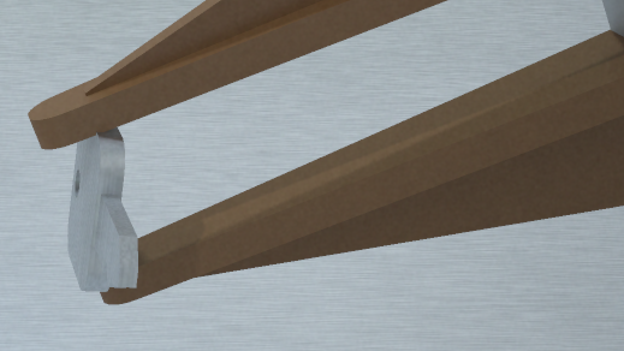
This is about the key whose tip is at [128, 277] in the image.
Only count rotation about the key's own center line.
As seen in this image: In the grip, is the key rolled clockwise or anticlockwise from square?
clockwise

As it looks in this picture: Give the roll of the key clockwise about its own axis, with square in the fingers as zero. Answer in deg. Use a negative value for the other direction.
27

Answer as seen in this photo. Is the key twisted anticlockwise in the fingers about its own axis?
no

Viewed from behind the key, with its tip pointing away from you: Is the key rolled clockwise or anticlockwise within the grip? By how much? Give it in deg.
anticlockwise, 27°

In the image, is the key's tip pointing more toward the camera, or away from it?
toward
